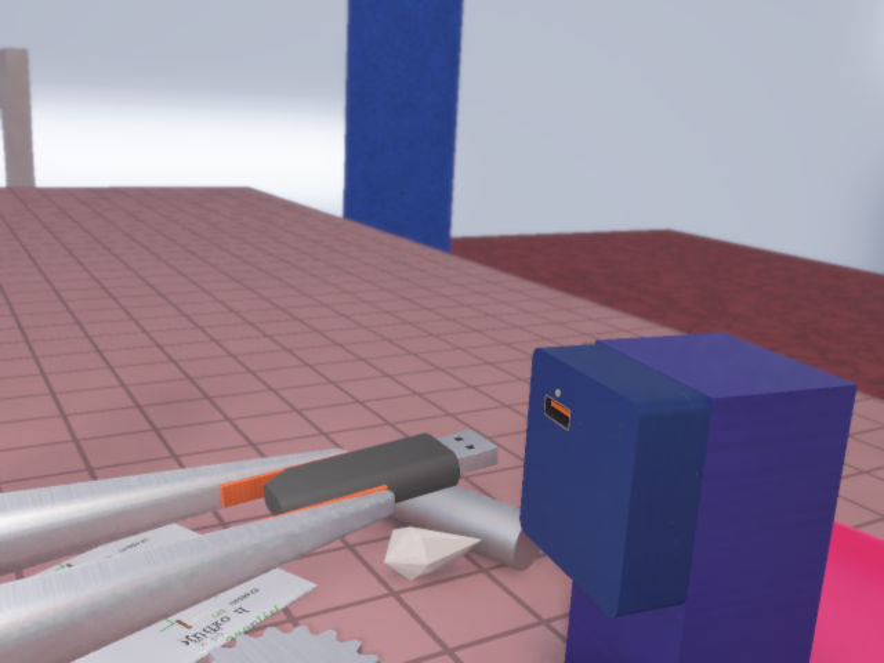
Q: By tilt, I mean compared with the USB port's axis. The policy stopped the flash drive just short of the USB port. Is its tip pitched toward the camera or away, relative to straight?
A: Its tip is pitched away from the camera.

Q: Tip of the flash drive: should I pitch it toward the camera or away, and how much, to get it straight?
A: Toward, 5°

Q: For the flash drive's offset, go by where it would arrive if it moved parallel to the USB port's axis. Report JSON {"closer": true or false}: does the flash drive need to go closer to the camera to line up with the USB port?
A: {"closer": false}

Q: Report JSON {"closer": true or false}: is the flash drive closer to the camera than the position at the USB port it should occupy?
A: {"closer": true}

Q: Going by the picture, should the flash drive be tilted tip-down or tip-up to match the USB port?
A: tip-down

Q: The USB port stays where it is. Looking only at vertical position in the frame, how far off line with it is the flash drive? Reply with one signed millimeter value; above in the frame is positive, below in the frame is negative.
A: -6.6 mm

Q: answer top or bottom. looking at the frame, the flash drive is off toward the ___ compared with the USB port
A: bottom
